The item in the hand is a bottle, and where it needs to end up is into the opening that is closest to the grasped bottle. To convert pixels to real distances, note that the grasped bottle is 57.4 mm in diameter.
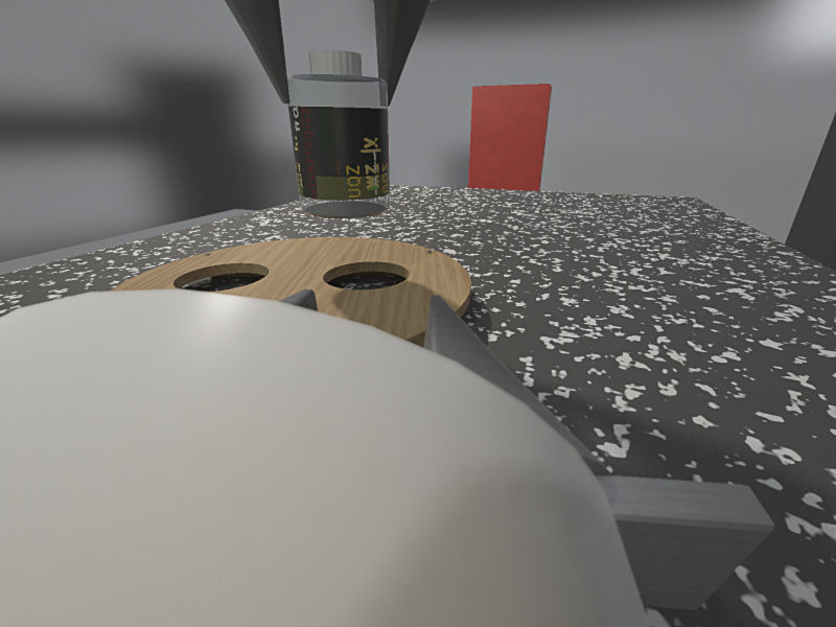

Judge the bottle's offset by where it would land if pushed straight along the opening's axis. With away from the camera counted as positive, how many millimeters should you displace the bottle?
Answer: -6.7 mm
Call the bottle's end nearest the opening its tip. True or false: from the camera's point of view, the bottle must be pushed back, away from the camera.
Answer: False
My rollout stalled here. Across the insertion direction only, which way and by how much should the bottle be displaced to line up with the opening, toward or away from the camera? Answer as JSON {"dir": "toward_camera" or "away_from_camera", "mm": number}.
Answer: {"dir": "toward_camera", "mm": 6.7}
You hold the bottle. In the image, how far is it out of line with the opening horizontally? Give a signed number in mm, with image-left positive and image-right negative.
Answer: +10.2 mm
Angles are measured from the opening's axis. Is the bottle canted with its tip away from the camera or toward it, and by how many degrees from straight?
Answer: Tip away from the camera, 2.2°
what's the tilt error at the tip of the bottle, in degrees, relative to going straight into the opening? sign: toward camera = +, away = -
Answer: -2.2°
